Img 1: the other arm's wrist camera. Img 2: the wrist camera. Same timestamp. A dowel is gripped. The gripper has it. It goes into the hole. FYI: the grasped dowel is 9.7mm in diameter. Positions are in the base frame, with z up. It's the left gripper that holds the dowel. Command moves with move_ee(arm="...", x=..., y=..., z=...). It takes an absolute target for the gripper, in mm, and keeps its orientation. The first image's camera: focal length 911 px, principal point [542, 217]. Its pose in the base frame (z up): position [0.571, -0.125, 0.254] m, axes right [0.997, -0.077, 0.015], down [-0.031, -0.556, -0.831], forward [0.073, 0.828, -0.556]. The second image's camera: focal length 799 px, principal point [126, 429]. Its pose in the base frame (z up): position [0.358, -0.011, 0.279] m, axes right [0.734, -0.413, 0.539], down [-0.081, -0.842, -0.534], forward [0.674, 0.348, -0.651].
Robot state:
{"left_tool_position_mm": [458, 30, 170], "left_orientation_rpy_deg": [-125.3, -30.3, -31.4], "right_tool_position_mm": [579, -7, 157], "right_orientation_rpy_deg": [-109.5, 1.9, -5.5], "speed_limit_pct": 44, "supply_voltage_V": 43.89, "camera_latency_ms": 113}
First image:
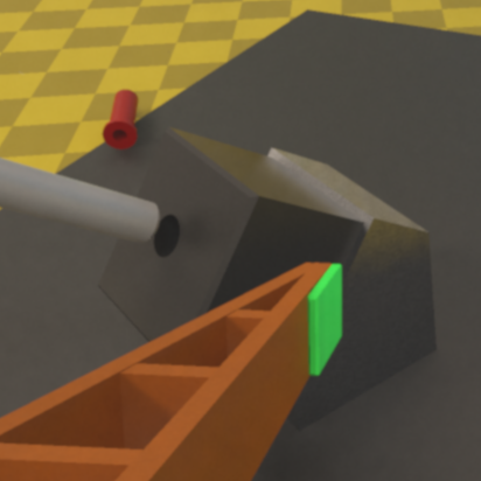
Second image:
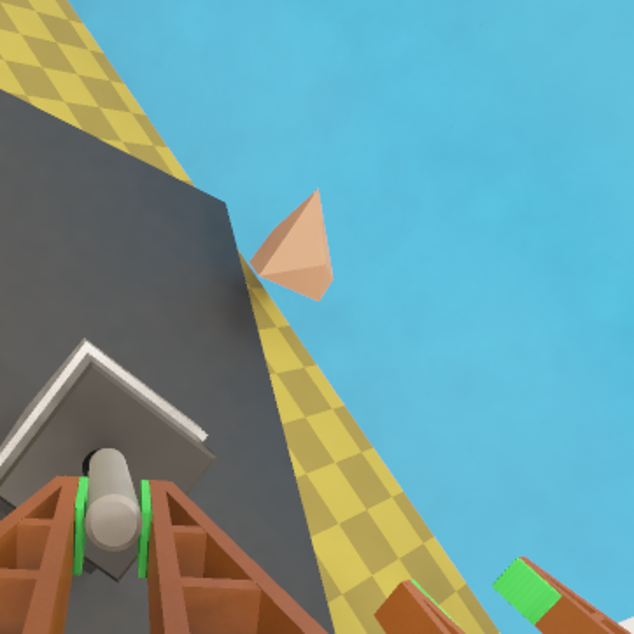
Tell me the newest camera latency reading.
113 ms

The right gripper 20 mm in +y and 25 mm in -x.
move_ee(arm="right", x=554, y=13, z=157)
